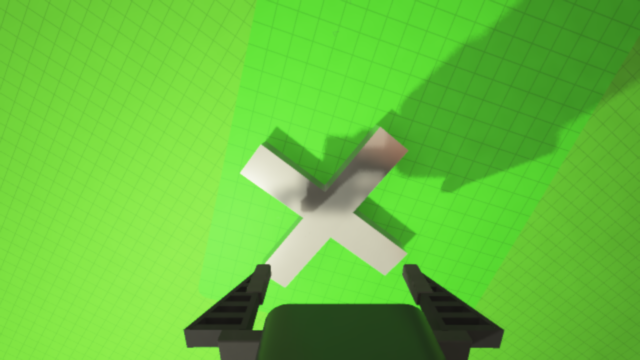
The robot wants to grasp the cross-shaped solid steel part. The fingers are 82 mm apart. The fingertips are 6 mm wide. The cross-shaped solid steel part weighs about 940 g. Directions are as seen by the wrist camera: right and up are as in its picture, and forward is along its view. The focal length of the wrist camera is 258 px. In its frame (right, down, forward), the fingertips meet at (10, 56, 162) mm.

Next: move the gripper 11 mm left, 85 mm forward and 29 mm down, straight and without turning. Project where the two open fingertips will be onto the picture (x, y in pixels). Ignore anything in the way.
(276, 269) and (362, 269)

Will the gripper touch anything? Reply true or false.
true

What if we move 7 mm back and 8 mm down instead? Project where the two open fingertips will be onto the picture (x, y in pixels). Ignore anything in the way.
(269, 287) and (405, 287)

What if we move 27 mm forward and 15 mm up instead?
(278, 236) and (390, 236)
